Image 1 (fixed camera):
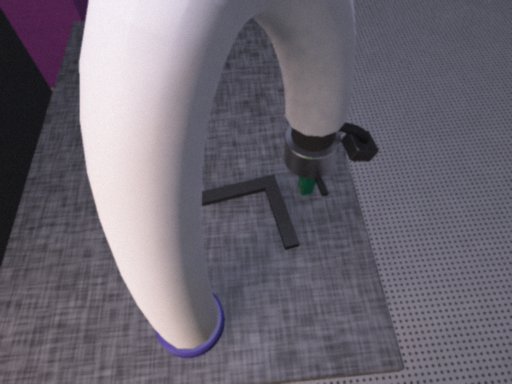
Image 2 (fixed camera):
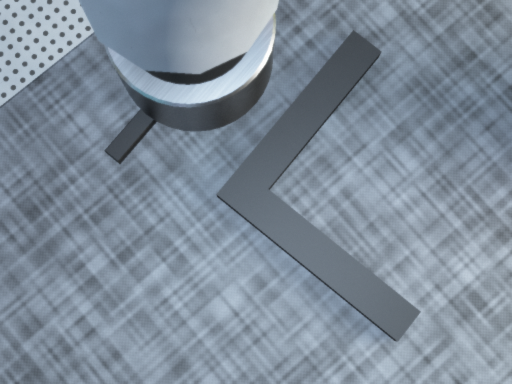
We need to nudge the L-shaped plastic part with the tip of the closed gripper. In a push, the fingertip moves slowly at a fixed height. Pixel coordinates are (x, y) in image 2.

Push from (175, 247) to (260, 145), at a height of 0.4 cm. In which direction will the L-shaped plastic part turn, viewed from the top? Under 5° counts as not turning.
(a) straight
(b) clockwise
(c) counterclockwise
b
